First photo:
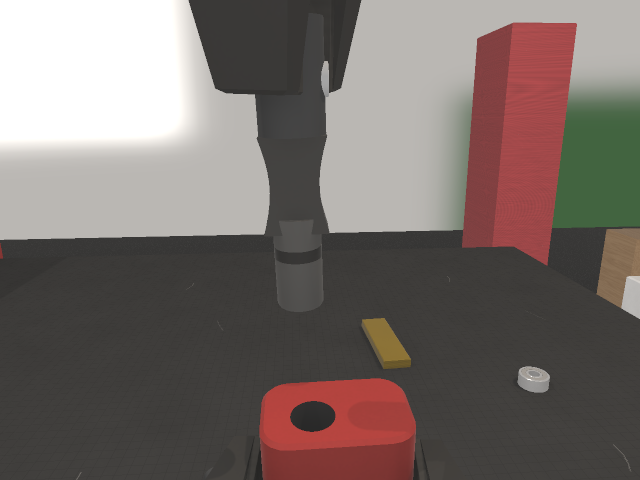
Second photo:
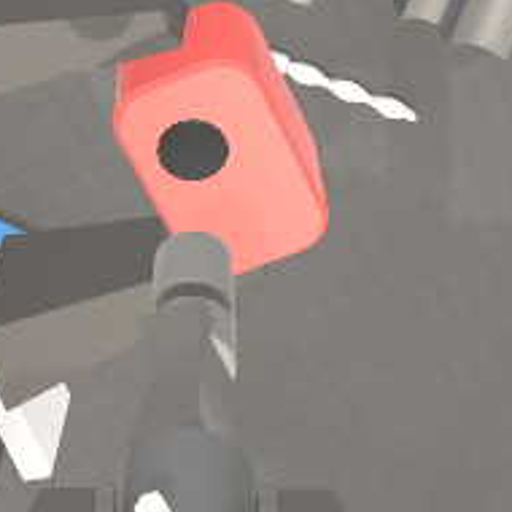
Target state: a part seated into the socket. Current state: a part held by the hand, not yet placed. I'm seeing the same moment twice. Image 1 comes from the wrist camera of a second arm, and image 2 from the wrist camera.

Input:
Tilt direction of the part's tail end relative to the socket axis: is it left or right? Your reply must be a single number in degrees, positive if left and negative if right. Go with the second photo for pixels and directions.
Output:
1

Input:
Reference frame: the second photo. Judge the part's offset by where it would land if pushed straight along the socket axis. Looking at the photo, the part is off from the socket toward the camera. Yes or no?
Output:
Yes

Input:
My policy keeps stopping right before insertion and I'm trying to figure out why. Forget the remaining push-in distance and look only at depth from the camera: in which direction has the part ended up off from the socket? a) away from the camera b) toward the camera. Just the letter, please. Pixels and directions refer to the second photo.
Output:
b
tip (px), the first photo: (300, 301)
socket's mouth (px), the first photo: (312, 415)
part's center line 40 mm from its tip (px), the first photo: (291, 111)
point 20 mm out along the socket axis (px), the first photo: (310, 341)
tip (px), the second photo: (193, 261)
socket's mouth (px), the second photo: (192, 150)
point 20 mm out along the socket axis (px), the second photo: (194, 229)
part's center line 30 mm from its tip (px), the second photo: (190, 435)
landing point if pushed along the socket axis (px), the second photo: (191, 138)
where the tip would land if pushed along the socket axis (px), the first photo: (304, 414)
